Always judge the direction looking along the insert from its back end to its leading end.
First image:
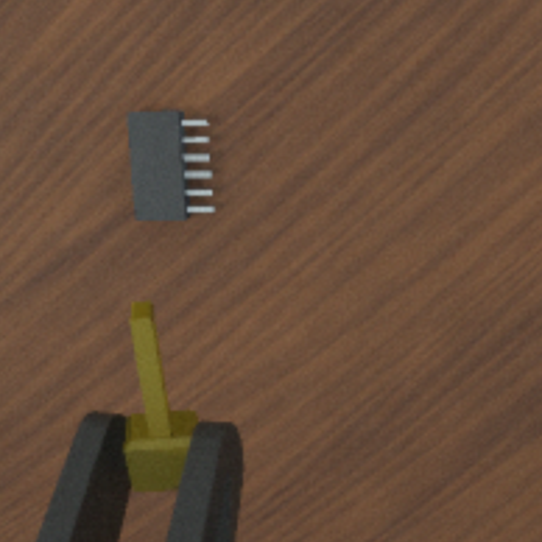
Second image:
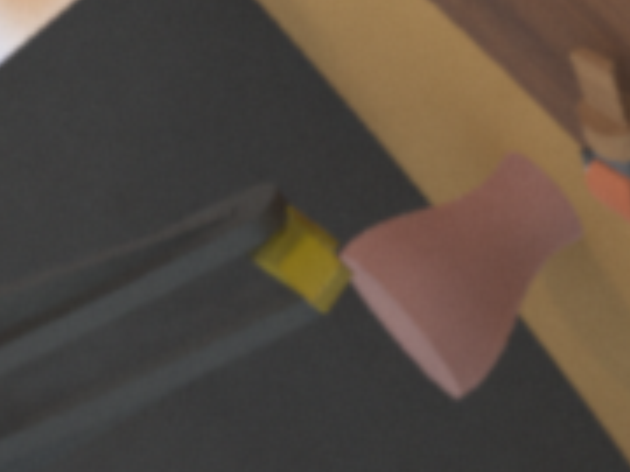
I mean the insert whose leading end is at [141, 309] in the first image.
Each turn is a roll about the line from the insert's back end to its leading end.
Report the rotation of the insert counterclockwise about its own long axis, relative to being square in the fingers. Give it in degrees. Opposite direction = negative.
-18
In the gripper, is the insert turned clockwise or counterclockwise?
clockwise
